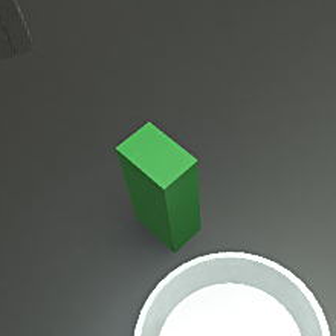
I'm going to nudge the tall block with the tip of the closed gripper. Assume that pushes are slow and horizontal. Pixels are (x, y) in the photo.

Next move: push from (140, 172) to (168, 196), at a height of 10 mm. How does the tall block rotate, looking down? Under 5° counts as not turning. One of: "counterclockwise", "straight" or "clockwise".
clockwise
